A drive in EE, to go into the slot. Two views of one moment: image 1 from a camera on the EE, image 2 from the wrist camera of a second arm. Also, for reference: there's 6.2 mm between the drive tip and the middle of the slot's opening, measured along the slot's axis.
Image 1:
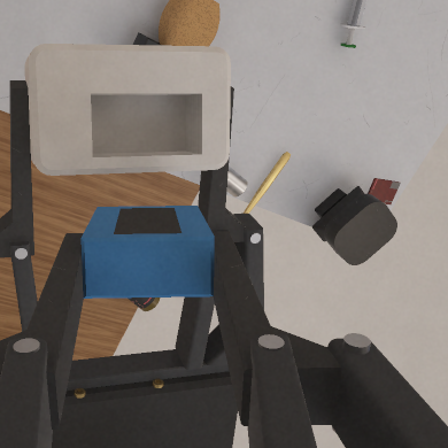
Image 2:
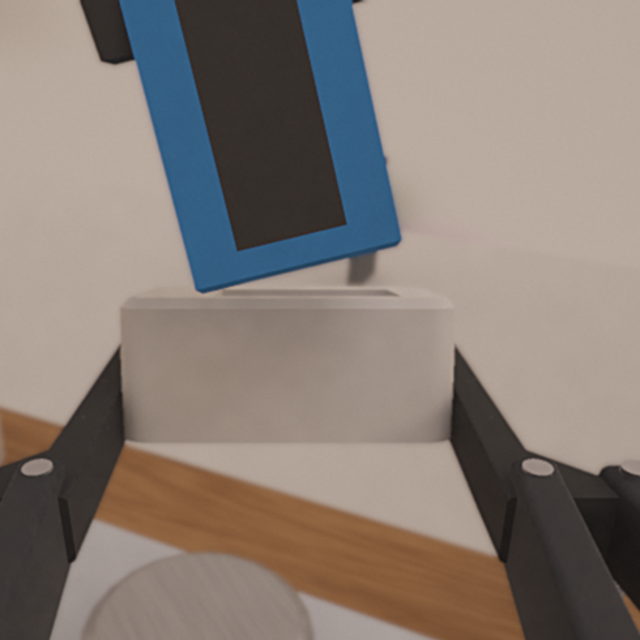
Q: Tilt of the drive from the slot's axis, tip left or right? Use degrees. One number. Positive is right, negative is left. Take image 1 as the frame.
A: 13.6
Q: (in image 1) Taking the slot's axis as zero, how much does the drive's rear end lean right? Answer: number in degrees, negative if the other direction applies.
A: -13.6
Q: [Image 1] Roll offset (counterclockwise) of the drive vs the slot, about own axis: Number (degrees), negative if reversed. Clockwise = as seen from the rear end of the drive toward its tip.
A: 0.0
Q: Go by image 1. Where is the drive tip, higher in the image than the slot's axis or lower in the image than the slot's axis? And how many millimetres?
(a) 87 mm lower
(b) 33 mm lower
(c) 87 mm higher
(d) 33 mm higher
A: b
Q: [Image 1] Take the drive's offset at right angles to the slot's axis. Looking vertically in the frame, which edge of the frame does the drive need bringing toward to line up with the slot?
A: The top edge
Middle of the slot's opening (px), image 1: [148, 125]
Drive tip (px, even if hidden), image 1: [147, 228]
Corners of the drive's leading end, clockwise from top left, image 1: [100, 208], [194, 207], [194, 248], [101, 249]
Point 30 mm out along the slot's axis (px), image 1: [173, 127]
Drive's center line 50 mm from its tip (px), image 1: [148, 266]
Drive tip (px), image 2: [298, 269]
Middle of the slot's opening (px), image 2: [306, 292]
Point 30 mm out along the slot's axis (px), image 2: [306, 145]
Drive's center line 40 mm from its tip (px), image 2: [238, 14]
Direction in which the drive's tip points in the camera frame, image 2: [0.23, 0.96, 0.15]
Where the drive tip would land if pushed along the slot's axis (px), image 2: [298, 306]
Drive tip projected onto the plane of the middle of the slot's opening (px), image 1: [143, 225]
